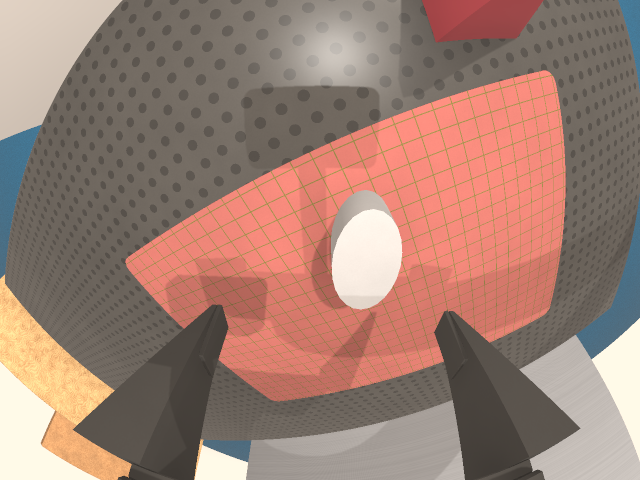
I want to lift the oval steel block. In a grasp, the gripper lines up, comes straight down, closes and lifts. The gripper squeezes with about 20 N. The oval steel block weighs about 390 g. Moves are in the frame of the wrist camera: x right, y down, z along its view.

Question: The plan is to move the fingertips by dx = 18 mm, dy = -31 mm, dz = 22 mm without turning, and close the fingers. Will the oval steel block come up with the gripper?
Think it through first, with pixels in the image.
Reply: Open fingertips: [268, 253] and [452, 259]
Their height above the table: 19 mm
Way in: clear.
The fingers overlap it by 7 mm from their tips.
Width at the pads: 37 mm
Once gripped, the pads press on it head-on.
Weight: about 390 g
Center of mass: [364, 252], 1 mm horizontally from the middle of where it's gripped
The pads can hold that.
Answer: Yes.

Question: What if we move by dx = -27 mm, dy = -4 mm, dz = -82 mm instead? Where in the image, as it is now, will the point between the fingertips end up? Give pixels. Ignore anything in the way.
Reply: [220, 423]

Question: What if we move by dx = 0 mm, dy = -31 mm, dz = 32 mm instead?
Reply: [332, 255]

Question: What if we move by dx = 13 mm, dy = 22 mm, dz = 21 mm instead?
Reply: [354, 347]
